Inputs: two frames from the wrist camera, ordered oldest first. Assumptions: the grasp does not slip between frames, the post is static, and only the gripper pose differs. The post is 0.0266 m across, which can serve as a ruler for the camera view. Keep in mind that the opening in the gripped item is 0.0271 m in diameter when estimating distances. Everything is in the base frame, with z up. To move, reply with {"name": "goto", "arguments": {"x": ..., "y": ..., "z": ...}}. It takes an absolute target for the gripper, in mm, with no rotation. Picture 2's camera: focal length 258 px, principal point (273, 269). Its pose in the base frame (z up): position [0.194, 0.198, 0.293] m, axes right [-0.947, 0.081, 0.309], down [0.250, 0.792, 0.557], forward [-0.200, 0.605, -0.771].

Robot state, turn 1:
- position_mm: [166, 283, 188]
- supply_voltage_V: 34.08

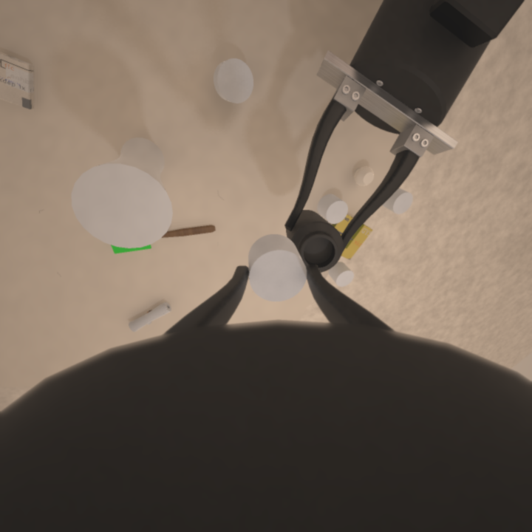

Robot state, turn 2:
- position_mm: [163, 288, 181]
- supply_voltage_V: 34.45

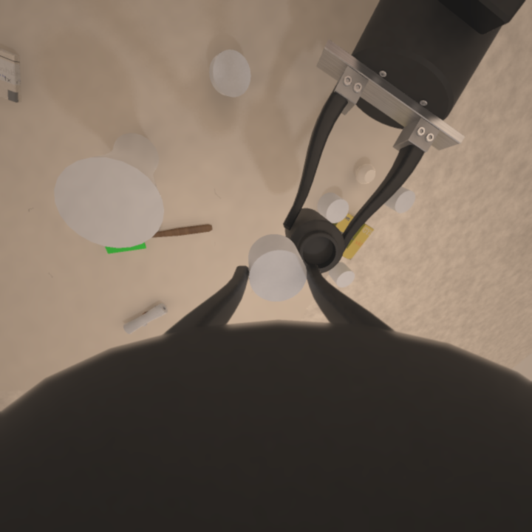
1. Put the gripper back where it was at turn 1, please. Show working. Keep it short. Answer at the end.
Now at [163, 288, 181]
Move by [3, -5, 7]
x: 163 + 3 = 166
y: 288 - 5 = 283
z: 181 + 7 = 188
So: {"name": "goto", "arguments": {"x": 166, "y": 283, "z": 188}}
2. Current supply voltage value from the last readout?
34.45 V
